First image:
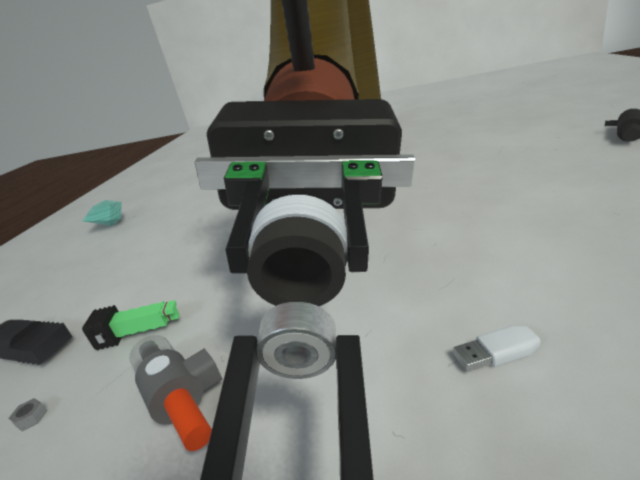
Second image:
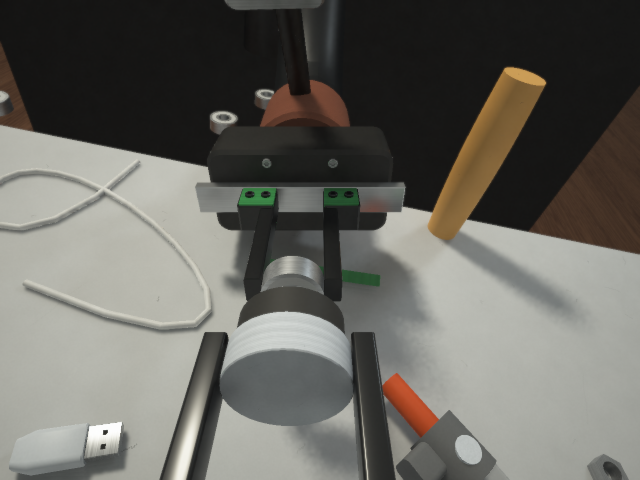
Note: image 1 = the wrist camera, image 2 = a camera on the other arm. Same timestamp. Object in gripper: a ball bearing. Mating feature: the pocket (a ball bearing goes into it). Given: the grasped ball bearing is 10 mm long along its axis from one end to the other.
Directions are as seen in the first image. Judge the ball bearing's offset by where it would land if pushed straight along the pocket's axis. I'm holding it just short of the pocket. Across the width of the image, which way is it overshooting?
To the right.

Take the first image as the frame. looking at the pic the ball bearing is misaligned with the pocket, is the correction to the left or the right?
to the left

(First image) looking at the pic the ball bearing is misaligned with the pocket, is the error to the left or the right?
to the right

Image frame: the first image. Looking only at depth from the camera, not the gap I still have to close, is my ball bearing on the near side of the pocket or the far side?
It's on the far side.

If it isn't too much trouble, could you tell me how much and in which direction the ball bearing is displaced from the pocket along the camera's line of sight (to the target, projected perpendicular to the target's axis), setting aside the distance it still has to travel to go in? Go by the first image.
5.9 mm away from the camera
